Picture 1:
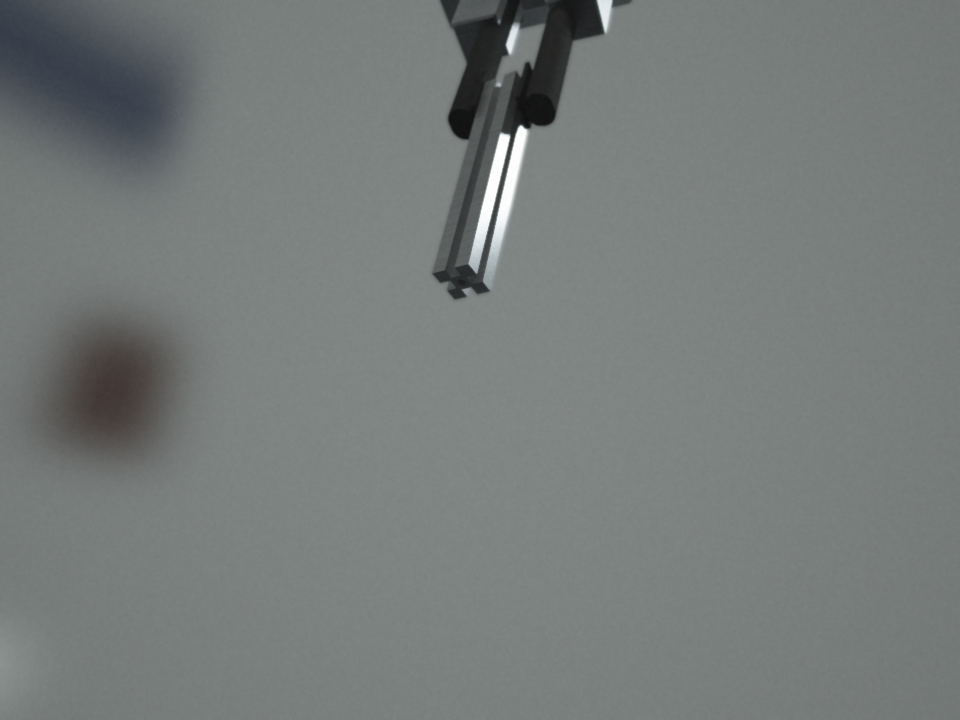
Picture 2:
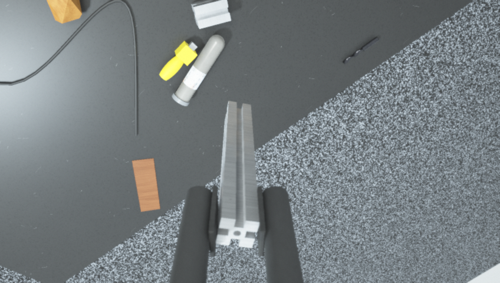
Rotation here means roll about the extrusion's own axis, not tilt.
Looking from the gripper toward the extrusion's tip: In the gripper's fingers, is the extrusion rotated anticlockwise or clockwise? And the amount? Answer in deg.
clockwise, 10°
